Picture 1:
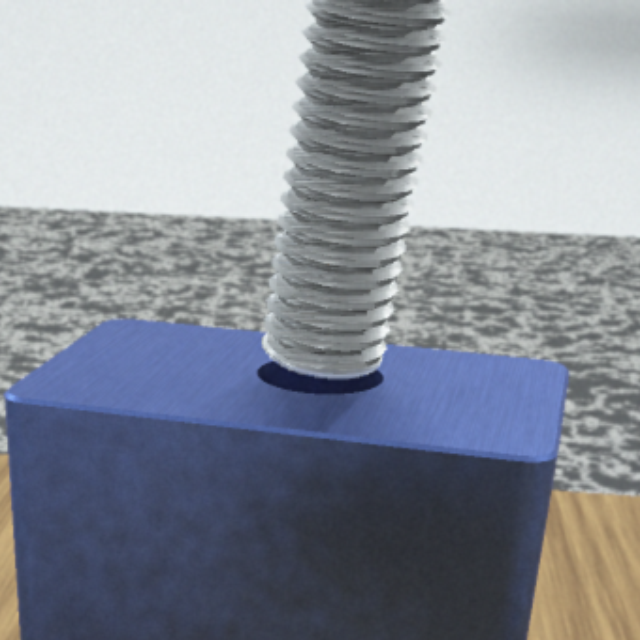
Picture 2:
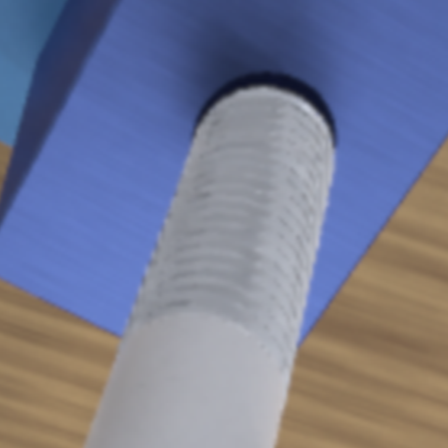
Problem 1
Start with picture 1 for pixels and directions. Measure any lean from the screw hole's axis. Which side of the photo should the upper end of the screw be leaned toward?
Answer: The left.
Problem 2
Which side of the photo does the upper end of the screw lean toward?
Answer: The right.
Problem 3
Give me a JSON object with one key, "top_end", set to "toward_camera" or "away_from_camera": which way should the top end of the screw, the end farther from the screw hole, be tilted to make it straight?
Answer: {"top_end": "away_from_camera"}
